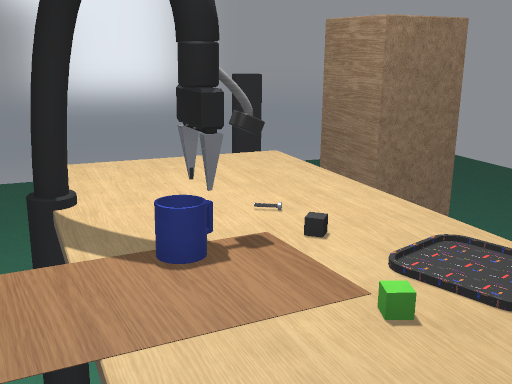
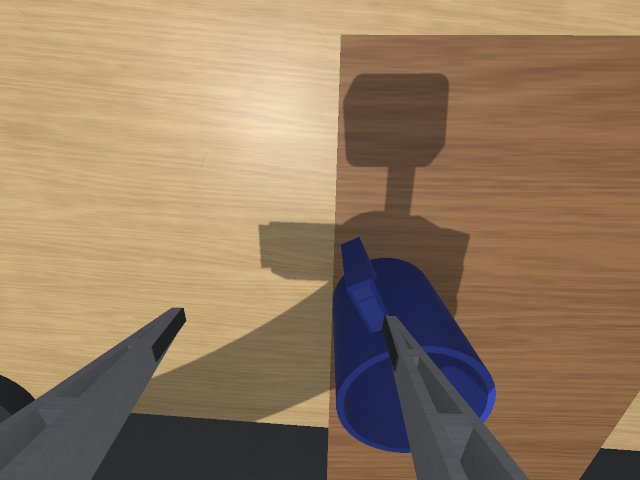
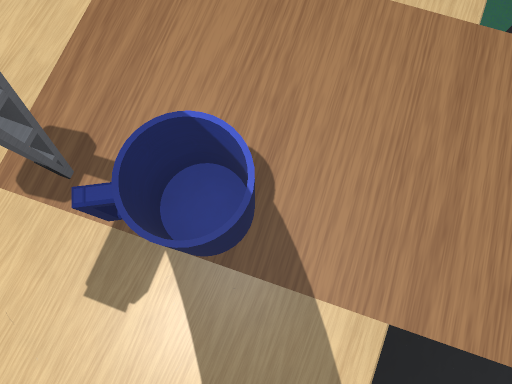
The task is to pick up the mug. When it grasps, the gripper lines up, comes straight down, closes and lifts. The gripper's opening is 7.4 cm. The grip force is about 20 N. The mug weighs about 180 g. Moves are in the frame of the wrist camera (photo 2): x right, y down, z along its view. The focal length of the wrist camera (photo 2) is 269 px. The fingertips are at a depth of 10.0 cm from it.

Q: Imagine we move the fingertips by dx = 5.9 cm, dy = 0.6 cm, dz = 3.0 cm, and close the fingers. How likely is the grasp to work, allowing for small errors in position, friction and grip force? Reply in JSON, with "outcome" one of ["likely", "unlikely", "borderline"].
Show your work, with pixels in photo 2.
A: Open fingertips: (338, 309) and (490, 315)
Their height above the table: 5.9 cm
Way in: clear.
The fingers overlap it by 2.1 cm from their tips.
Width at the pads: 4.1 cm
Once gripped, the pads press on it head-on.
Weight: about 180 g
Center of mass: (388, 327), 3.1 cm horizontally from the middle of where it's gripped
The pads can hold that.
Answer: {"outcome": "likely"}
